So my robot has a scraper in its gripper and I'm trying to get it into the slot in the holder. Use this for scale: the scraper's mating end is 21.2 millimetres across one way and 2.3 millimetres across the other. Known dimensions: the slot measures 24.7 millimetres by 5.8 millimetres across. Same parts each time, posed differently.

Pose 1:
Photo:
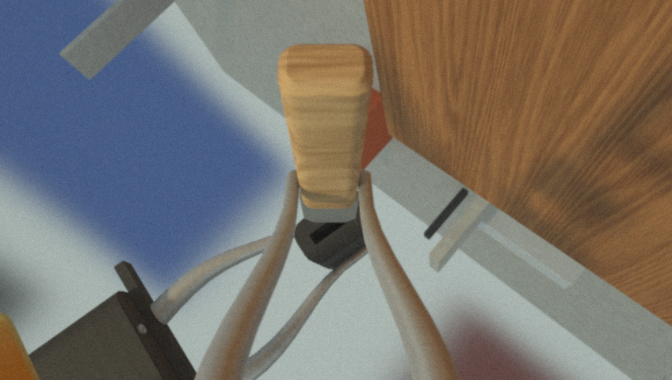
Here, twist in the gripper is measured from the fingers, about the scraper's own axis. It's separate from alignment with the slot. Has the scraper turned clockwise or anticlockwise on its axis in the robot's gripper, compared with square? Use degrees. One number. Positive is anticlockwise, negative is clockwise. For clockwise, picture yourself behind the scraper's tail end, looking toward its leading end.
0

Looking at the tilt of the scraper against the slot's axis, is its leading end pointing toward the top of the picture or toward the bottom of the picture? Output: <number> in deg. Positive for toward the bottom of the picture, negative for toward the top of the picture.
5

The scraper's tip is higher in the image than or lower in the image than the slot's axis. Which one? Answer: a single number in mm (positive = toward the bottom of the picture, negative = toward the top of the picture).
2

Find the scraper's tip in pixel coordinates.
[330, 221]

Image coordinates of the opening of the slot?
[333, 224]

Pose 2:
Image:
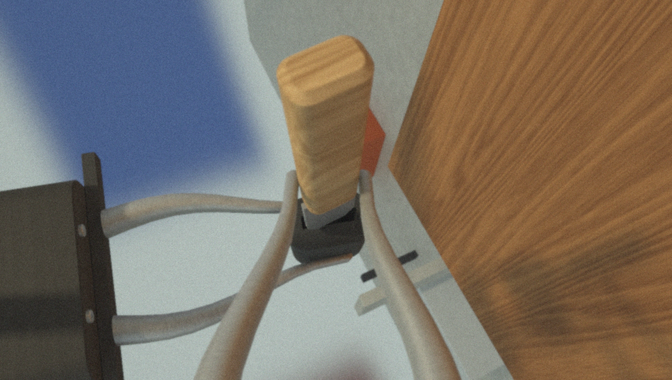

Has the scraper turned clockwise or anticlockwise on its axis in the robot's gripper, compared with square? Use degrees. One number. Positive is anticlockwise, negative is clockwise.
27

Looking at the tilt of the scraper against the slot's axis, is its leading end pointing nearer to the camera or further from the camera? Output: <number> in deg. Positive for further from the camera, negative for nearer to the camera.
-1

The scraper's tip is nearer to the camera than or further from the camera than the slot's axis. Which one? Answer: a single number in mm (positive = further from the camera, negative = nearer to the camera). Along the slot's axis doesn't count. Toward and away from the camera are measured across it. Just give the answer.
-2

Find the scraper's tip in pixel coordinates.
[330, 221]

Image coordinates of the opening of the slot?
[329, 218]

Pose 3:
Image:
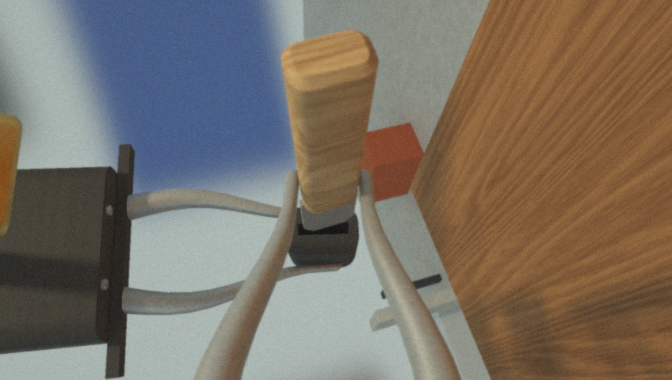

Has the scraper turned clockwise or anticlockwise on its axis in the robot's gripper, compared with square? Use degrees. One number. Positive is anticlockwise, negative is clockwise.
17

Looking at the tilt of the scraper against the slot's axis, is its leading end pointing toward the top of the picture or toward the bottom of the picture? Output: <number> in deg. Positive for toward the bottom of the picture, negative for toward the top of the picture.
2

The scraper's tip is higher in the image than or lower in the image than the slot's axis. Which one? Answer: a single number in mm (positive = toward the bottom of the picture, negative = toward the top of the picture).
5

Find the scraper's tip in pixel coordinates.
[328, 225]

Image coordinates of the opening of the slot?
[323, 228]

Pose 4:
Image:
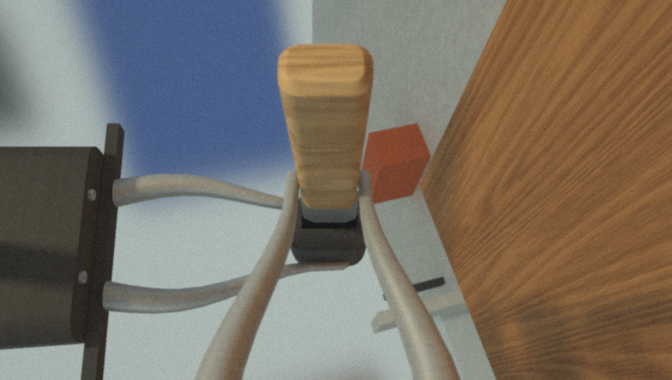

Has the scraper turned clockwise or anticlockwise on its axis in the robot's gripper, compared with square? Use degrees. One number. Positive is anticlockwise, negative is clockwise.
0

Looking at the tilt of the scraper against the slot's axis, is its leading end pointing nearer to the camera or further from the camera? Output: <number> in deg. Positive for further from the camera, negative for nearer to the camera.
0

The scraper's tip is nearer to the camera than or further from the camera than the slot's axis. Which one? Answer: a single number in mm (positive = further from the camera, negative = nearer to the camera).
0

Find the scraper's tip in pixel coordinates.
[330, 221]

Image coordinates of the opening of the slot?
[330, 222]

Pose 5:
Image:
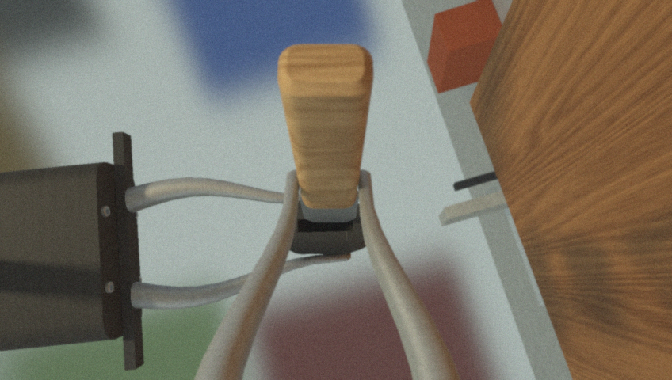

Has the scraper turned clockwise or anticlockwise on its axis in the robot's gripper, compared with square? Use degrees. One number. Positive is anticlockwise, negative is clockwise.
0

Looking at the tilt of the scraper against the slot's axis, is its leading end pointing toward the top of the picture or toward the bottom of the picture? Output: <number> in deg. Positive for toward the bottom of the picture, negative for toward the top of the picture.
15

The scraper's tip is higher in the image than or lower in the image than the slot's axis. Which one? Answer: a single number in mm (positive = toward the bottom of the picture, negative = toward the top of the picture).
-2

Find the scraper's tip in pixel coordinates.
[330, 221]

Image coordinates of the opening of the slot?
[324, 225]

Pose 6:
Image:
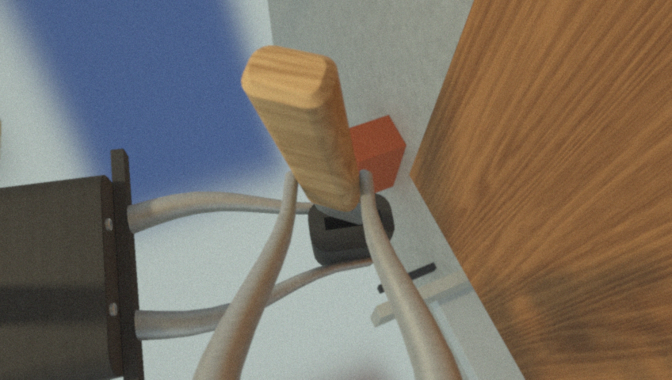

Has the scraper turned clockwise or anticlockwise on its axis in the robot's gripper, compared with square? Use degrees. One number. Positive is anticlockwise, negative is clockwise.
-19

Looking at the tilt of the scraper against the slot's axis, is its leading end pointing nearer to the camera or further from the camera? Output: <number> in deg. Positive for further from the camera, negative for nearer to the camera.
2

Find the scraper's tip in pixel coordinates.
[344, 218]

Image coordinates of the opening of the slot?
[353, 220]

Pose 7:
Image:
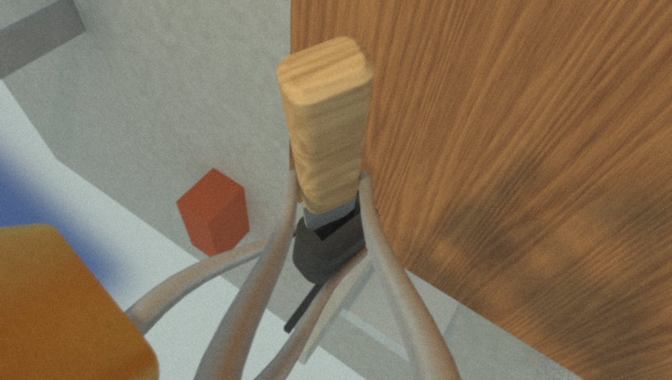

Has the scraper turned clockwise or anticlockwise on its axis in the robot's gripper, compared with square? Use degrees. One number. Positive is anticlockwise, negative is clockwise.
24

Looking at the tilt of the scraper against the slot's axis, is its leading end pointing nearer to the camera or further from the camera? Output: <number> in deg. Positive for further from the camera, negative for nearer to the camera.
9

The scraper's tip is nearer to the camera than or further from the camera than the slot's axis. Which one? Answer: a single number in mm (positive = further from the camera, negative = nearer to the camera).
-3

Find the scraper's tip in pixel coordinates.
[330, 221]

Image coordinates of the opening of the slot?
[339, 219]
